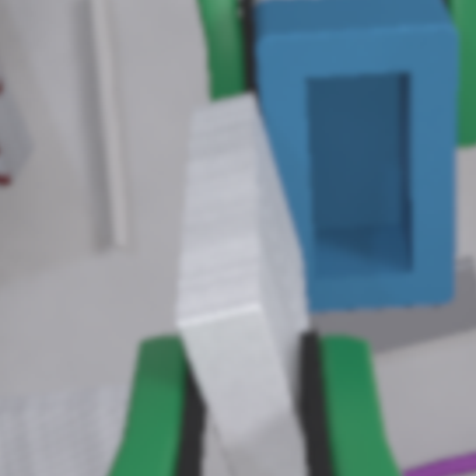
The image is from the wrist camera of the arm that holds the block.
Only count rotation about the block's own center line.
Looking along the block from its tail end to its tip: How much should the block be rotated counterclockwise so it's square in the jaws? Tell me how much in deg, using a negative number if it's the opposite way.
-15
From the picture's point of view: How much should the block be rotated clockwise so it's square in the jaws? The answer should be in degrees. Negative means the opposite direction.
+15
